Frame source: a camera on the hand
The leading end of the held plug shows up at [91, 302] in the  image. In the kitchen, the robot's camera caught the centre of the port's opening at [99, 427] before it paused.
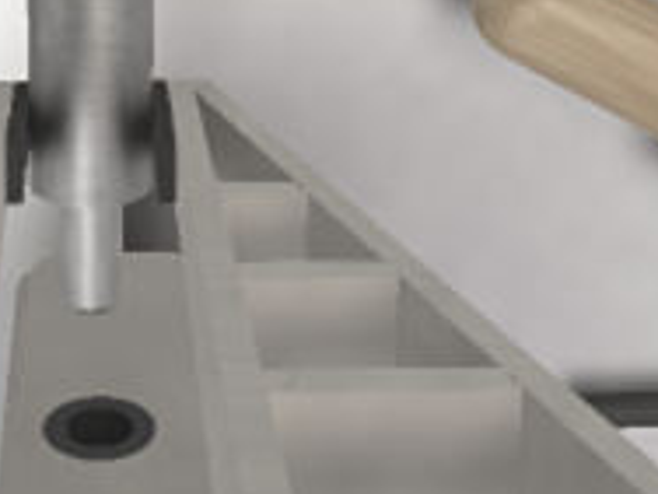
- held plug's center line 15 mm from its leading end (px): [90, 138]
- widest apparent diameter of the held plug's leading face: 44 px
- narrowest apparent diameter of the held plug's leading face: 21 px
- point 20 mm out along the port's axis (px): [98, 211]
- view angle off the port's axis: 59 degrees
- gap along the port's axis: 11.4 mm
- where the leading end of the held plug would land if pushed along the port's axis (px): [92, 424]
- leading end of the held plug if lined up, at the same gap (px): [98, 306]
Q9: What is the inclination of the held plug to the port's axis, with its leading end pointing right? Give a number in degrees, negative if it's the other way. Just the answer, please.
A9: 0
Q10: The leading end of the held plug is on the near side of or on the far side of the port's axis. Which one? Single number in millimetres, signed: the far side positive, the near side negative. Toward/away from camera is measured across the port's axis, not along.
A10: +0.6
